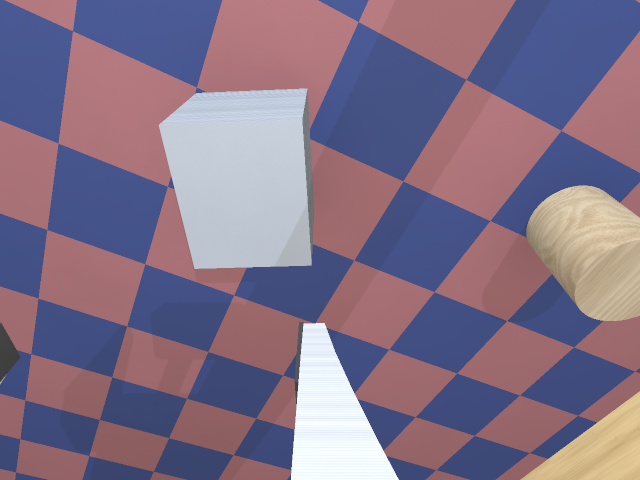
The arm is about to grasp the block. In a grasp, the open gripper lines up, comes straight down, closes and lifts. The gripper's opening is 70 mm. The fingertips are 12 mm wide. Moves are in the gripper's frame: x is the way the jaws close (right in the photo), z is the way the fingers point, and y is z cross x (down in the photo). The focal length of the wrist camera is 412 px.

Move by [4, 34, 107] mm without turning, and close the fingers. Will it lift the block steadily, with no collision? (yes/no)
yes

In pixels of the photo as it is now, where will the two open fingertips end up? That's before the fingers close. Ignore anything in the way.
[183, 233] and [320, 232]

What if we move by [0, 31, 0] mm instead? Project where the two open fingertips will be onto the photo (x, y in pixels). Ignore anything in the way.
[57, 419] and [304, 420]

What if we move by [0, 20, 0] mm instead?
[42, 394] and [302, 394]

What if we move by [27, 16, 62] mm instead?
[199, 253] and [379, 252]

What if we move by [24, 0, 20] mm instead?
[140, 288] and [389, 287]
